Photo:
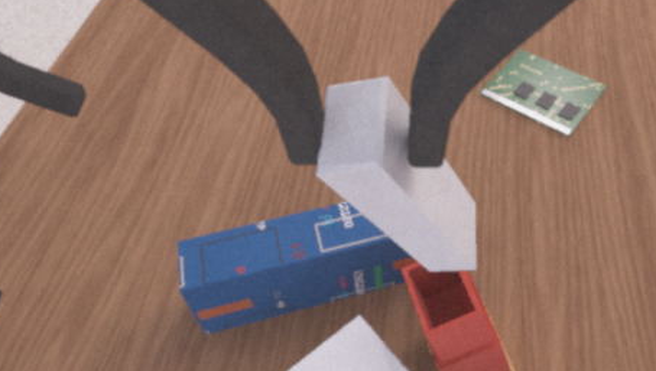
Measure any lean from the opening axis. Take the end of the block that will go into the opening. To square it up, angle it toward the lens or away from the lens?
Toward the lens
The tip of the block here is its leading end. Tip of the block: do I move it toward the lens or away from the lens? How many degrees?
Toward the lens, 6°
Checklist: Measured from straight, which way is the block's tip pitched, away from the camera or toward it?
The tip is pitched 6° away from the camera.
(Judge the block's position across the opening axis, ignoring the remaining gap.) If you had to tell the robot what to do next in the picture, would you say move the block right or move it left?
I'd say move it left.
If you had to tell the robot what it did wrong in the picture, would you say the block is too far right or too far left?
I'd say it's too far right.
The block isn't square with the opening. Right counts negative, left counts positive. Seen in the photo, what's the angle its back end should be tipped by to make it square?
-9°
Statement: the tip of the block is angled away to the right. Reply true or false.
true
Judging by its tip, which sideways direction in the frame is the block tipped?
Right
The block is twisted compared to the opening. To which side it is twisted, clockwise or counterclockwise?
Clockwise
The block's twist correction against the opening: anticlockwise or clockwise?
The twist correction is anticlockwise.
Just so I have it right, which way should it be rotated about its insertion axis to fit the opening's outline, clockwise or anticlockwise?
Anticlockwise
